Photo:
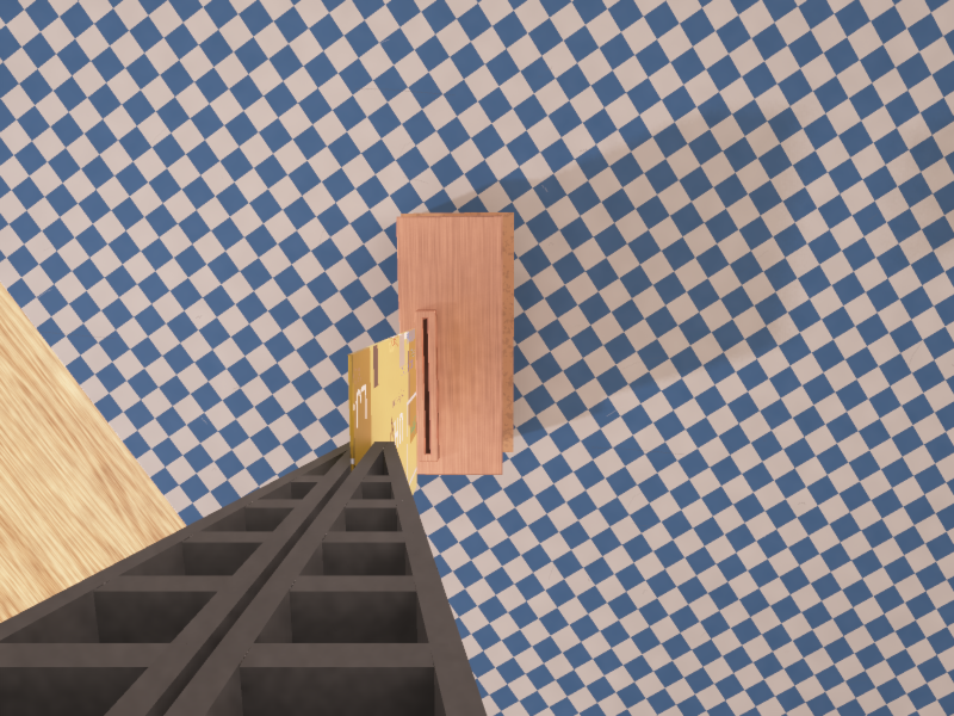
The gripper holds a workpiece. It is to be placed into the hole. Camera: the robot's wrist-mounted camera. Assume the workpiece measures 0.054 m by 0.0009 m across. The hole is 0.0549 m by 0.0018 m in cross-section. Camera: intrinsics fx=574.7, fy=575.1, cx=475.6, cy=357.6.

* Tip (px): (415, 407)
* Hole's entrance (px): (426, 388)
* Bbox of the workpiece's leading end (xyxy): [412, 332, 417, 481]
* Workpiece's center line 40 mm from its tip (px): (394, 436)
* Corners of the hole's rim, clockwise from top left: (422, 320), (427, 320), (430, 453), (425, 453)
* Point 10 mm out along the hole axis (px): (423, 393)
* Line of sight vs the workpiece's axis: 14°
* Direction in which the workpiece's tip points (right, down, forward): [0.03, -0.11, 0.99]
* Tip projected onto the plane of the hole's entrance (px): (426, 388)
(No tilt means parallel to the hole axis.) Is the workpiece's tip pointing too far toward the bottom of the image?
Yes
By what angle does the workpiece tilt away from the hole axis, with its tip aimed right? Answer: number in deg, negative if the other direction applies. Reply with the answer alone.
0
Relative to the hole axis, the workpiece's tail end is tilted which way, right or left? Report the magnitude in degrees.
0°
